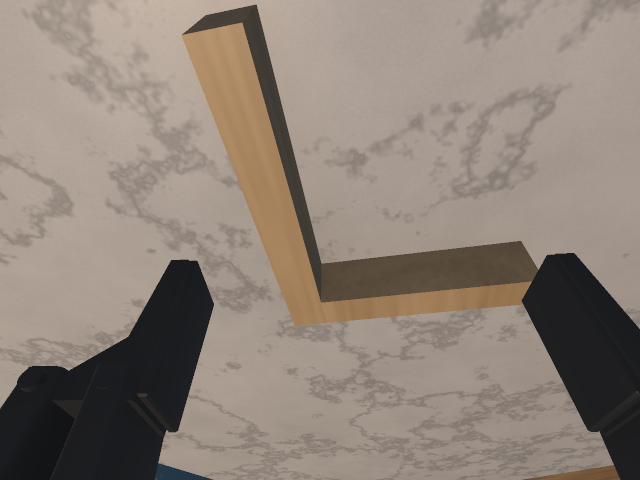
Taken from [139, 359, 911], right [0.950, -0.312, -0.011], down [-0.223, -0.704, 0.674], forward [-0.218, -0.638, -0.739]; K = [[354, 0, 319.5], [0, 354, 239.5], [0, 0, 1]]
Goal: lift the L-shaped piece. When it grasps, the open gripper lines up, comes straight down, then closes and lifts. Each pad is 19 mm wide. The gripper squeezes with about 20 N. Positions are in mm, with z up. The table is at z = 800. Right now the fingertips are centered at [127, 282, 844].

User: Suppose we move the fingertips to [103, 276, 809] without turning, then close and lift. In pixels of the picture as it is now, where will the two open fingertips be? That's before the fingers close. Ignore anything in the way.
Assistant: [182, 235] and [422, 231]

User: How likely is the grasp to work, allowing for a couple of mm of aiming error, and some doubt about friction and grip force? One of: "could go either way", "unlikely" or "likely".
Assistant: likely

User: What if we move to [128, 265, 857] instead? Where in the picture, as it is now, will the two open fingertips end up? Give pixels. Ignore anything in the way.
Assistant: [230, 351] and [549, 349]

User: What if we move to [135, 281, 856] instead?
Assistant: [224, 314] and [583, 310]

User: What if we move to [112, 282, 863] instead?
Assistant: [136, 348] and [496, 345]

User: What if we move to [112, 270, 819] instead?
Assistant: [204, 260] and [455, 256]
